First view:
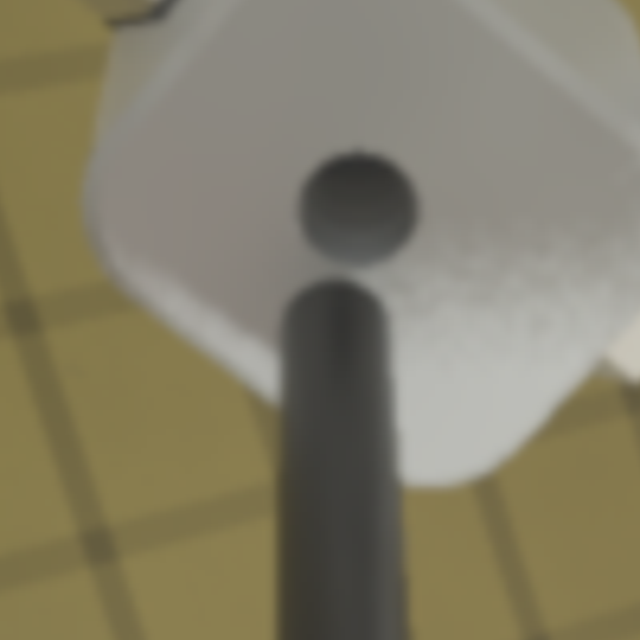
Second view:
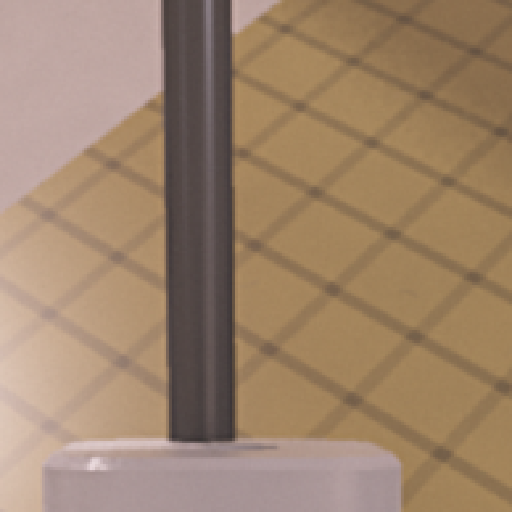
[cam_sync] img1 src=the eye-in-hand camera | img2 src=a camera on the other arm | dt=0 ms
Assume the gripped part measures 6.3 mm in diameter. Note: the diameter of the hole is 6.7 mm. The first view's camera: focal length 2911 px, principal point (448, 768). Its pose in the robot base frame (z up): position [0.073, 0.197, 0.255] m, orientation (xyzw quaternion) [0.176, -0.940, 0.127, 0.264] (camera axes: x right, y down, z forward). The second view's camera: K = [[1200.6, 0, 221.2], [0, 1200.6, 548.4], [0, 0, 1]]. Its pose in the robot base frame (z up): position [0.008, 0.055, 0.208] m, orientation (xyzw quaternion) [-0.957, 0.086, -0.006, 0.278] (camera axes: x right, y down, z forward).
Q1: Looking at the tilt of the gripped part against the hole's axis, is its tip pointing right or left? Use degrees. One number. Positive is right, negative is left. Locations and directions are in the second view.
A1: 1
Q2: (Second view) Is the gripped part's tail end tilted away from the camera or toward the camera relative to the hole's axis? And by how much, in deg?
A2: 0°
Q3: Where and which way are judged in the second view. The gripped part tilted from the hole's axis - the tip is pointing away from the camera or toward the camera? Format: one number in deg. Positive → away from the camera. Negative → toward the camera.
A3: 0
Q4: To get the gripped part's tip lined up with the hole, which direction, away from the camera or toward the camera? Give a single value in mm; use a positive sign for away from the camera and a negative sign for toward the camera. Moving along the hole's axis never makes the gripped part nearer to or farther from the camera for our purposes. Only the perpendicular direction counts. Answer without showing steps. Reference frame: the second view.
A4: -6
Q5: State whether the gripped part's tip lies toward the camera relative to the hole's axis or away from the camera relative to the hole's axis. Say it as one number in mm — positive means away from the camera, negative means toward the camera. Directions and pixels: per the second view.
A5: 6
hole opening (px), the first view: (358, 210)
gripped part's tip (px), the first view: (335, 331)
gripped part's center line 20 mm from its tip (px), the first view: (339, 491)
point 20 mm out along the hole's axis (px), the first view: (362, 356)
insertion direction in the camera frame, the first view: [-0.04, -0.52, 0.85]
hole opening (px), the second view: (241, 447)
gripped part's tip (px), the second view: (202, 440)
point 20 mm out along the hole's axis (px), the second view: (241, 211)
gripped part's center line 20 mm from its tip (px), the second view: (199, 218)
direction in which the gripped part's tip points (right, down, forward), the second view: [0.01, 0.99, 0.14]
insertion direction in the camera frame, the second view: [0.00, 0.99, 0.15]
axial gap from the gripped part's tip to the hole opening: 0 mm
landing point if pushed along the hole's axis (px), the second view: (202, 442)
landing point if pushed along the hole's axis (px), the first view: (335, 330)
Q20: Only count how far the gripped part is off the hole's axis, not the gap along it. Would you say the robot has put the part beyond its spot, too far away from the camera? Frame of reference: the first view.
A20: Yes
